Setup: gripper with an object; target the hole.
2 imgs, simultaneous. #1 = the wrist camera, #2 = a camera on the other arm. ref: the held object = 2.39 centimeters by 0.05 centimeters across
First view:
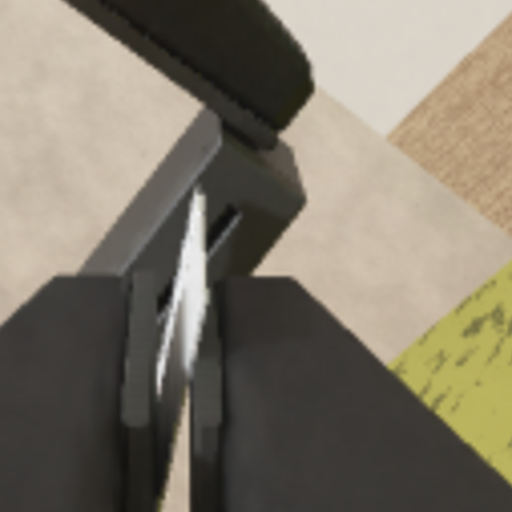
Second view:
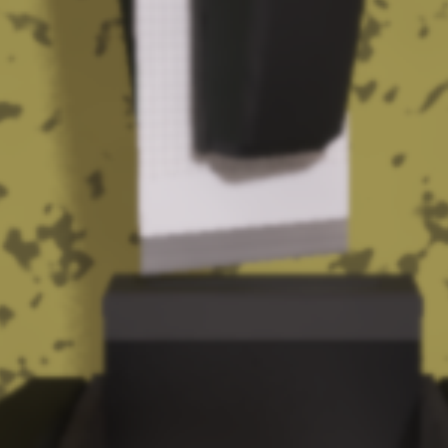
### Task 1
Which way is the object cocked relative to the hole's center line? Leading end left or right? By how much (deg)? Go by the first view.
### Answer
0 deg

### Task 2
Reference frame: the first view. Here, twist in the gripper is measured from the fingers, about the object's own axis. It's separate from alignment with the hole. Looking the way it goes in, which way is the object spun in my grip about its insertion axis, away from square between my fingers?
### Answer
Clockwise

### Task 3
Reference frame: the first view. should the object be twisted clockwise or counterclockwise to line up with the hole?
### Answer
clockwise

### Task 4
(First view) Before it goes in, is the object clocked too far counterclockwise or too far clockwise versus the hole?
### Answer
counterclockwise

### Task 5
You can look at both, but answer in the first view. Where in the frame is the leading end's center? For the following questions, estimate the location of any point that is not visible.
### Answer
x=170, y=316

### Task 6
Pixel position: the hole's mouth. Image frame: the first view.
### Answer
x=151, y=318

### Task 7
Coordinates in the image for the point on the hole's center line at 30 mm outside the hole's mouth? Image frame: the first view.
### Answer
x=145, y=442

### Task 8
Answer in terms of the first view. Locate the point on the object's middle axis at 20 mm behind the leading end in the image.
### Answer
x=169, y=394

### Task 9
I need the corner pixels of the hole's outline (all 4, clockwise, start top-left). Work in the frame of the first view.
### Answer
x=230, y=206, x=239, y=213, x=74, y=428, x=64, y=421

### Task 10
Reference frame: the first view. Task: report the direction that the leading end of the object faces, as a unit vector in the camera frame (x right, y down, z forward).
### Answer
[-0.01, -0.14, 0.99]

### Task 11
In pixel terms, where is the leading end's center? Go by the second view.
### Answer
x=247, y=262

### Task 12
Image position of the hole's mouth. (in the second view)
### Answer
x=262, y=282

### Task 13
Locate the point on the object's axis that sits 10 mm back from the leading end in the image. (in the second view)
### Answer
x=247, y=169

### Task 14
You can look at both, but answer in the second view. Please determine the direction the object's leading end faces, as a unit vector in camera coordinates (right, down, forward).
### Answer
[0.00, 0.98, 0.19]

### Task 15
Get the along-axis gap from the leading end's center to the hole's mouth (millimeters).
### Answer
2

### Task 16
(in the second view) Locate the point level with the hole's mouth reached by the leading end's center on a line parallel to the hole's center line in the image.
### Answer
x=247, y=280

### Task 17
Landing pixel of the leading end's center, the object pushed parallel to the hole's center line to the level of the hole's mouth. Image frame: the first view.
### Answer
x=170, y=309
